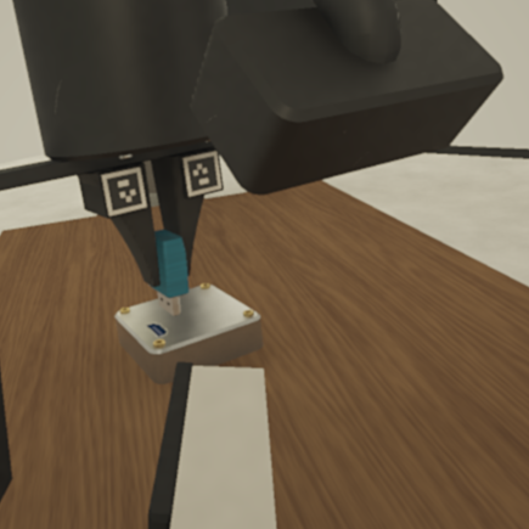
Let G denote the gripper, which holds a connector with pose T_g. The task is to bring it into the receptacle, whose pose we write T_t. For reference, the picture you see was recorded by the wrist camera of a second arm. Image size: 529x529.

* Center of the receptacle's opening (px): (157, 329)
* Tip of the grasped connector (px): (170, 309)
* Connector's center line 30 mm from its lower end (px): (164, 241)
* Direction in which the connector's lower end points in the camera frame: [0.08, 0.96, 0.27]

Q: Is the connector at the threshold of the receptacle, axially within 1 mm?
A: No
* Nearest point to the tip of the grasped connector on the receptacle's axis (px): (151, 292)

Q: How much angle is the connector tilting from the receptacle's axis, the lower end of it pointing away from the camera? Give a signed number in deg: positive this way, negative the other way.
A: -1

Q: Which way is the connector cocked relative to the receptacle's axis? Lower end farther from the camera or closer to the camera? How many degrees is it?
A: Closer, 1°

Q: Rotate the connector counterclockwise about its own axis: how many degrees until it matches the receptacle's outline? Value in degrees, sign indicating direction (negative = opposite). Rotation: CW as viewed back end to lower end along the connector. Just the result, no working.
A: -3

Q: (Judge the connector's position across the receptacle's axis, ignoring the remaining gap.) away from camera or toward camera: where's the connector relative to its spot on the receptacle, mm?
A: toward camera, 23.0 mm
